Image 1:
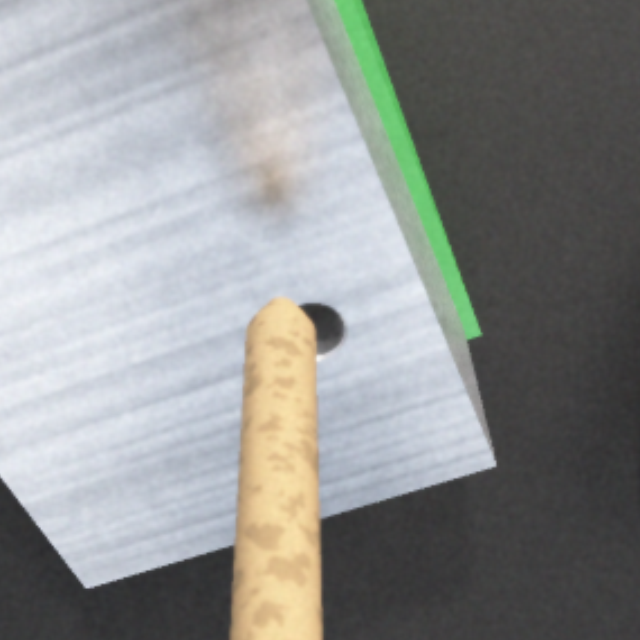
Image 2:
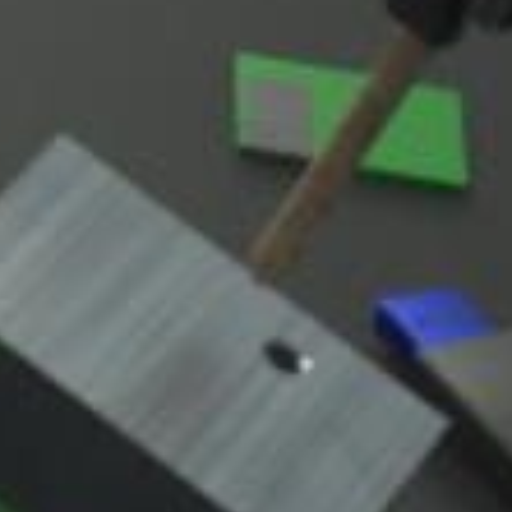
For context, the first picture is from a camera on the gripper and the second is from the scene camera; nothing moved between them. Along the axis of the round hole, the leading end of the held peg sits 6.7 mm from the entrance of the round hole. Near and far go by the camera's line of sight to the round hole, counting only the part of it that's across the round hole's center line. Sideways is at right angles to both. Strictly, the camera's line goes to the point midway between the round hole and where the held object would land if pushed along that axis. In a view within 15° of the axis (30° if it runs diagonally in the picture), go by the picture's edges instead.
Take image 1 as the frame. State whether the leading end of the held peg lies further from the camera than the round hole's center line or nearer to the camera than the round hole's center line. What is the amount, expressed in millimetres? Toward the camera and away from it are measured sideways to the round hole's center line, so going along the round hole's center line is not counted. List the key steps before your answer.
Image 1: tip at (281, 309), round hole at (311, 332)
Image 2: tip at (259, 280), round hole at (284, 356)
Let g be the gap along the axis, d the offset away from image 1's camera, and s the offset to the right in image 1
s ≈ -2.2 mm
In image 1 it looks -1.8 mm out along the axis: 0.61 g + 0.79 d + 0.01 s = -1.8
In image 2 it looks 5.8 mm out along the axis: 0.81 g - 0.22 d + 0.55 s = 5.8
Solving: g = 6.6 mm, d = -7.4 mm
So: Nearer, 7.4 mm
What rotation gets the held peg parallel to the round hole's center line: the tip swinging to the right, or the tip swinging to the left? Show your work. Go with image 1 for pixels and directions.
Tip at (281, 309)
20 mm back along its center line: (278, 509)
If it were straight, that would be at (290, 507)
The difference has a component of 12.6 px to the left
At about 16.69 px/mm, that's 12.6 / 16.69 = 0.8 mm
Its tail end leans asin(0.8 / 20) = 2° that way, so its tip points to the right
So: Left
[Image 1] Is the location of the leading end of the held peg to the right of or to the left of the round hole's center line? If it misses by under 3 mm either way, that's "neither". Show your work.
Tip at (281, 309), round hole at (311, 332)
Gap along the axis ≈ 6.7 mm
Pushed straight in, it lands at (278, 258)
Its miss has a component of 28.0 px to the left
Scale that way ≈ 12.71 px/mm
Offset = 28.0 / 12.71 = 2.2 mm
So: neither
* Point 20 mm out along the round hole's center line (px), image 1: (325, 511)
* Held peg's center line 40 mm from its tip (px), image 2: (409, 53)
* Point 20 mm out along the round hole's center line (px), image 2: (361, 244)
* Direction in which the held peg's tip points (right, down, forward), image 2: [-0.37, 0.72, 0.58]
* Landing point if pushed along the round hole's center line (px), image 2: (234, 317)
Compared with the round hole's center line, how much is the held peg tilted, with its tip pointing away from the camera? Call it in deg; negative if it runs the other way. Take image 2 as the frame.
2
